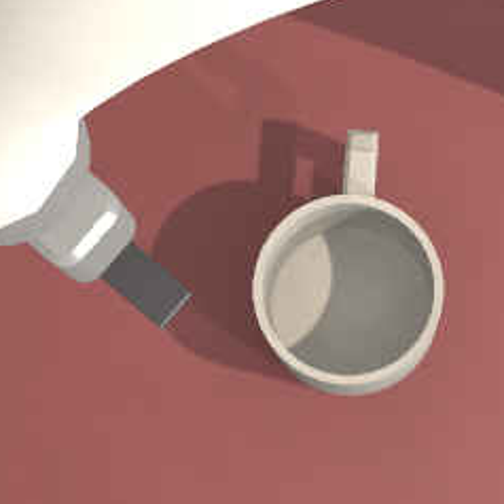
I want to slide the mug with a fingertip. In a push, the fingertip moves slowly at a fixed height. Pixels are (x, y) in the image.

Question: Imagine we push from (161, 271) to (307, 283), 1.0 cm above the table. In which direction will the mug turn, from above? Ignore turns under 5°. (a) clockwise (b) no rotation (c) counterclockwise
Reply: b
